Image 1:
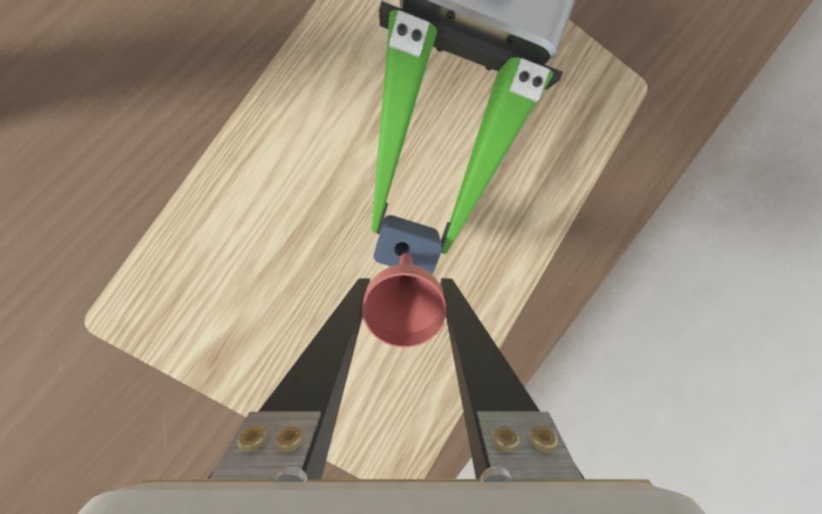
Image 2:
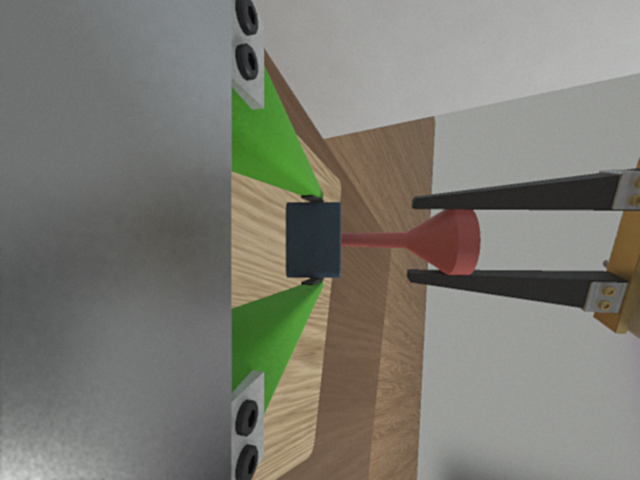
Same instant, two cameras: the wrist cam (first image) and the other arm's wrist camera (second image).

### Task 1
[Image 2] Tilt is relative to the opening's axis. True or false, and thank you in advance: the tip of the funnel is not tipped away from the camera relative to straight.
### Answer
False
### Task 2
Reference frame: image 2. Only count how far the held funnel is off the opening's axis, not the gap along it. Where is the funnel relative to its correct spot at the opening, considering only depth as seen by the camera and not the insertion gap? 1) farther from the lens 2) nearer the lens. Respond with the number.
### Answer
1
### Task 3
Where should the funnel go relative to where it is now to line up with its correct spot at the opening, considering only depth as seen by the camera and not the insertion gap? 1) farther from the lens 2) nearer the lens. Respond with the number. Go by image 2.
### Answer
2
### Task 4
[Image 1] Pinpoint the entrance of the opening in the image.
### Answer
(402, 249)
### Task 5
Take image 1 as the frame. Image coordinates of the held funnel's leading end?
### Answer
(406, 258)
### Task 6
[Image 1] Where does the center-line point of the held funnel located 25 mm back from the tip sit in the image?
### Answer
(405, 274)
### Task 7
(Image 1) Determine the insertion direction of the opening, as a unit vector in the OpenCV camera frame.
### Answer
[0.00, -0.38, 0.92]
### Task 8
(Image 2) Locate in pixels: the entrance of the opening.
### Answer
(341, 247)
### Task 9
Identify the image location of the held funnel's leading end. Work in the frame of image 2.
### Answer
(341, 239)
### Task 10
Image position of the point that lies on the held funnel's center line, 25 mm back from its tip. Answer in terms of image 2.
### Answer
(387, 240)
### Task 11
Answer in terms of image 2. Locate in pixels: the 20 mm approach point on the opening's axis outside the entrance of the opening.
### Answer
(378, 247)
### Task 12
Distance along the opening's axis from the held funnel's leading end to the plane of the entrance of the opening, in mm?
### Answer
0 mm
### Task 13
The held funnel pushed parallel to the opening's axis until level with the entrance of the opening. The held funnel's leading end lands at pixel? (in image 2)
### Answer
(341, 239)
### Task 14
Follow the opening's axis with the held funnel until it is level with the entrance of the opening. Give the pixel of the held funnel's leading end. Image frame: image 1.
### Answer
(406, 258)
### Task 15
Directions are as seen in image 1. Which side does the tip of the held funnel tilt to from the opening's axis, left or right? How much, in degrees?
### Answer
0°
